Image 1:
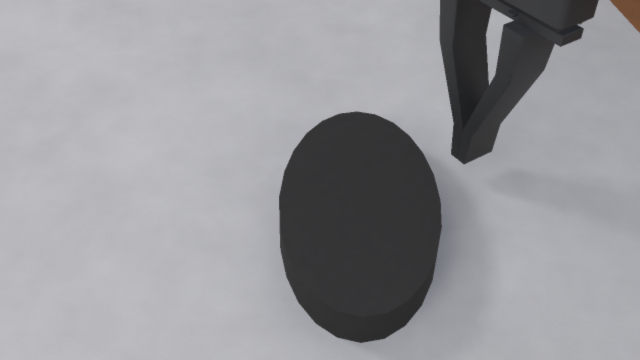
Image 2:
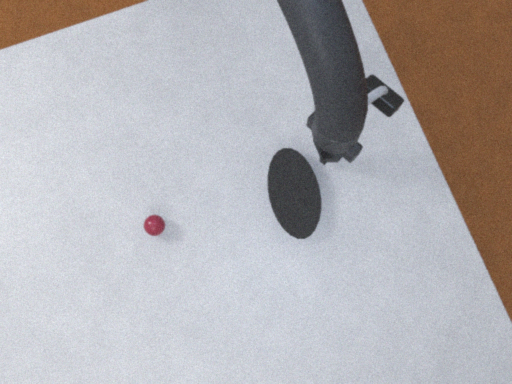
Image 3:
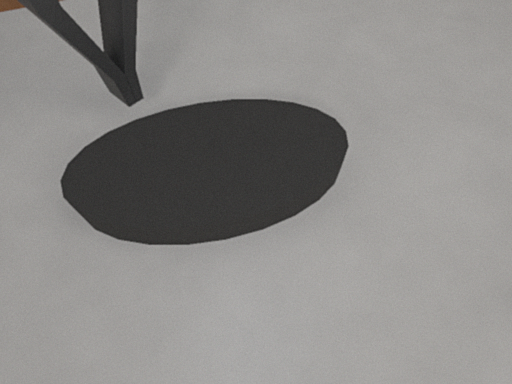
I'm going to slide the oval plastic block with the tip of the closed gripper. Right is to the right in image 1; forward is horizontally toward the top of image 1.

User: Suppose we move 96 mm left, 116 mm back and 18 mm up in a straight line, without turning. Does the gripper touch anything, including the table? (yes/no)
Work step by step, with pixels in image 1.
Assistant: Path of the gripper's tip: (471, 152) to (304, 282)
Height above the table: 15 mm to 33 mm
After 24 mm, a finger hits the oval plastic block at (429, 168).
Answer: yes
